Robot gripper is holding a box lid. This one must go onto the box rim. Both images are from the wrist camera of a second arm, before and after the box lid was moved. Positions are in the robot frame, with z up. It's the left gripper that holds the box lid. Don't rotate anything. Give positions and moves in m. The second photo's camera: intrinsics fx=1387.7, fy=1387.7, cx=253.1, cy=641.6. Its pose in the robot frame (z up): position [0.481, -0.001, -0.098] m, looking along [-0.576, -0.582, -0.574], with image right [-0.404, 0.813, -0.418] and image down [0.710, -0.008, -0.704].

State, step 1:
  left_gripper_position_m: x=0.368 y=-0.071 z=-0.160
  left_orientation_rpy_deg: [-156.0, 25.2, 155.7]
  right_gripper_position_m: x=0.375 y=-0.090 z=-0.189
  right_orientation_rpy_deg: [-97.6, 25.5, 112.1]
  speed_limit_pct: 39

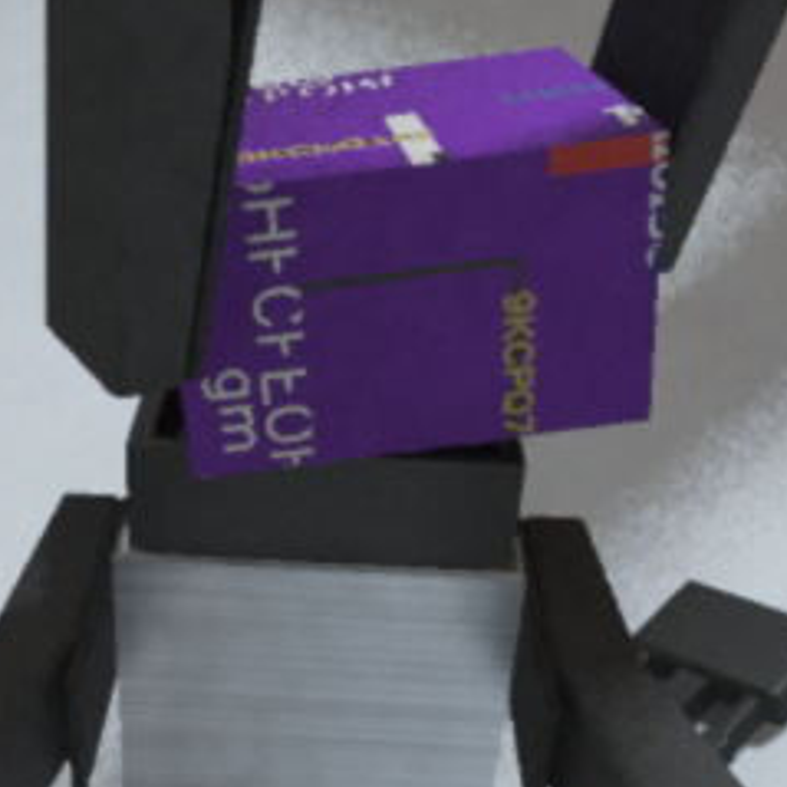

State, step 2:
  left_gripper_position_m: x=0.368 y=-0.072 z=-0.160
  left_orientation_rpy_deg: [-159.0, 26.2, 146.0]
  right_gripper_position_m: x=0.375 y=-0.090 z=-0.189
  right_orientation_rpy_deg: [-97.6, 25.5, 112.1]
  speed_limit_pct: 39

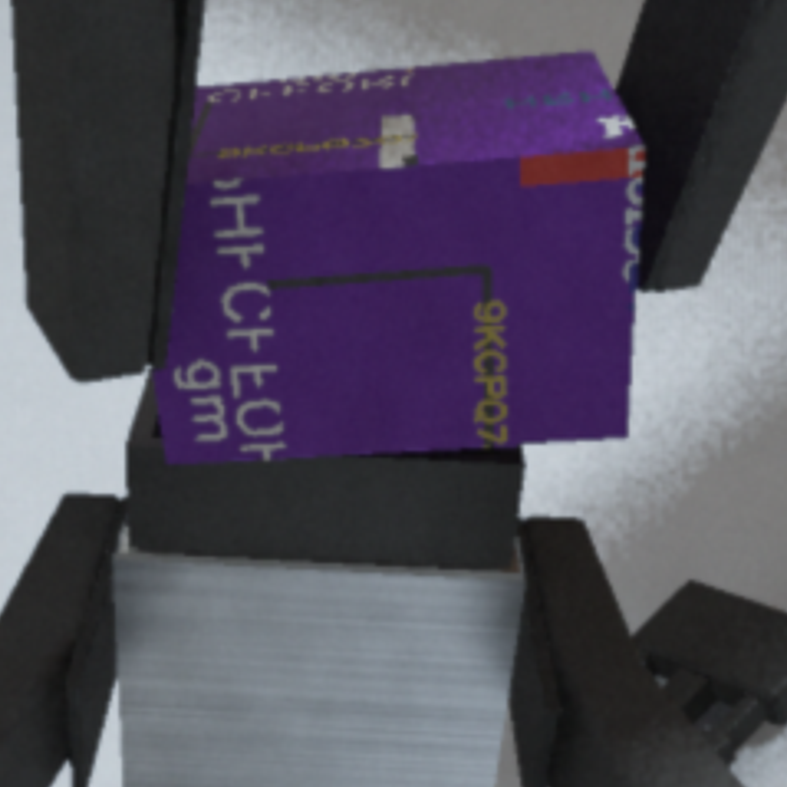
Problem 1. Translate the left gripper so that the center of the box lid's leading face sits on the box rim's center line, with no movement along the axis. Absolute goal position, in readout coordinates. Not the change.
x=0.368 y=-0.079 z=-0.157
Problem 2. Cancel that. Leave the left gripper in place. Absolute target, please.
x=0.368 y=-0.072 z=-0.160
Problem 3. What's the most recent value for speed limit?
39%
